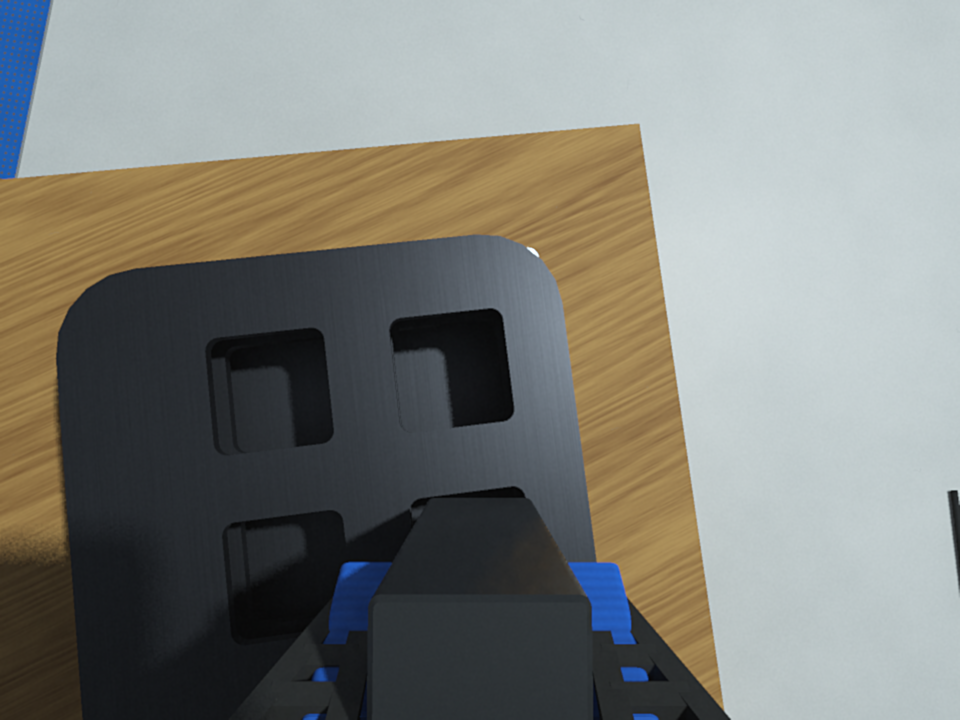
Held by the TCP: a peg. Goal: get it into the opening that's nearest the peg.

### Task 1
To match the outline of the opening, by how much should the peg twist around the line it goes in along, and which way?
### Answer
Anticlockwise, 6.9°.
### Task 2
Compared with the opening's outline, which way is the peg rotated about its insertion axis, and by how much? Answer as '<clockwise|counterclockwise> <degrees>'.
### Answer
clockwise 6.9
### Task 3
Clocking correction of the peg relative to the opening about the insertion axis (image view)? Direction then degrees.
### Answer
CCW 6.9 deg
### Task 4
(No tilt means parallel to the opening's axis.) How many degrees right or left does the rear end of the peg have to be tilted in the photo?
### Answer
4.5° right.
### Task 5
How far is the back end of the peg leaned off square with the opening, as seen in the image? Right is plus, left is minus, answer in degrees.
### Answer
-4.5°
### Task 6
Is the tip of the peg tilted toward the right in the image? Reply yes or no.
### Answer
yes
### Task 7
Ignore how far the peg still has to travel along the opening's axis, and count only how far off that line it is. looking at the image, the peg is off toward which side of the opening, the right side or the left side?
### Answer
the right side
